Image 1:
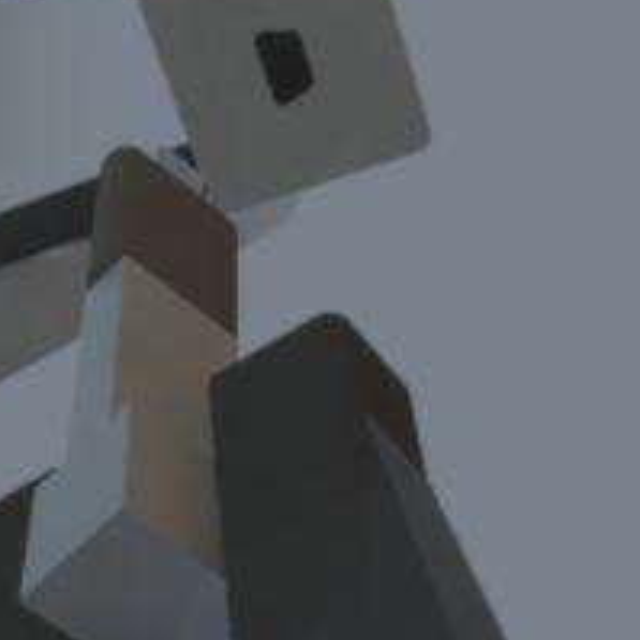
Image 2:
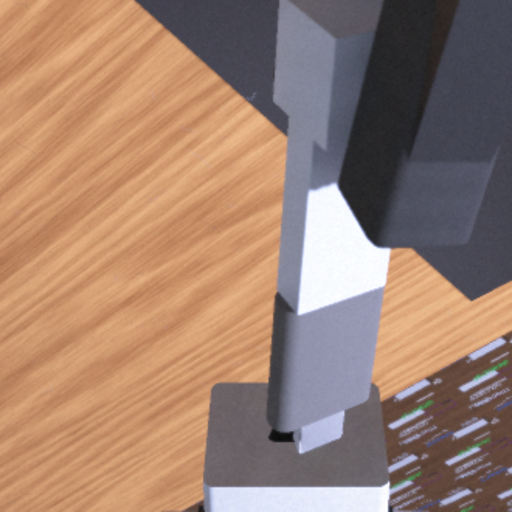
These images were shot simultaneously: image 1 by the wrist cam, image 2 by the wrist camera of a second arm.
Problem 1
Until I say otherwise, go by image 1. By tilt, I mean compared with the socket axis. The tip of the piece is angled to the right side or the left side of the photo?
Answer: It is angled to the right side.

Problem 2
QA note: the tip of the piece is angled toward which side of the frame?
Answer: Right

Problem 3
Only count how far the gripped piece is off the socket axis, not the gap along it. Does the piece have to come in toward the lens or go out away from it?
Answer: in

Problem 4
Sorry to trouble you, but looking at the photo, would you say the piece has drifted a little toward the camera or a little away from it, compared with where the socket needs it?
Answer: away

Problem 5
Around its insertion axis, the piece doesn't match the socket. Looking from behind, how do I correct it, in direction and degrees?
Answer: Clockwise by 30.1°

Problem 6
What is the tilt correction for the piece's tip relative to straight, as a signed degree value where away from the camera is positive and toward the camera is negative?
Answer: +4.2°
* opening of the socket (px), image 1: (285, 64)
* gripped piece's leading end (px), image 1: (172, 170)
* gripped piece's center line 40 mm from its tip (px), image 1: (149, 508)
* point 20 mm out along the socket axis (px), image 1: (314, 170)
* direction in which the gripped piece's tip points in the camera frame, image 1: [0.08, -0.57, 0.82]
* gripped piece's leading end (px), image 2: (314, 438)
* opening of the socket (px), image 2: (295, 431)
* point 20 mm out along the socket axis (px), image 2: (296, 282)
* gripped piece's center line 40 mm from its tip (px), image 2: (351, 98)
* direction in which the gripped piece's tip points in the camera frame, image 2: [-0.06, 0.84, 0.54]
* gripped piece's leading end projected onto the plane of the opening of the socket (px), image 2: (313, 495)
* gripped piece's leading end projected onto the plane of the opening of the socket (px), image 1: (167, 130)

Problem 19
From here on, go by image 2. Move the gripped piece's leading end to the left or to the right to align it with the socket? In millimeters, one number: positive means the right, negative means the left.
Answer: -2.0

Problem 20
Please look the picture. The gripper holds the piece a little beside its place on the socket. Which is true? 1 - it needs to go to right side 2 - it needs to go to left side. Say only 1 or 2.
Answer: 2

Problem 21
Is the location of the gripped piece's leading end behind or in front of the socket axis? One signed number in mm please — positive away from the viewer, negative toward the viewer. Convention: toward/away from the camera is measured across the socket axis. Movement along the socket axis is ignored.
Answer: -9.6
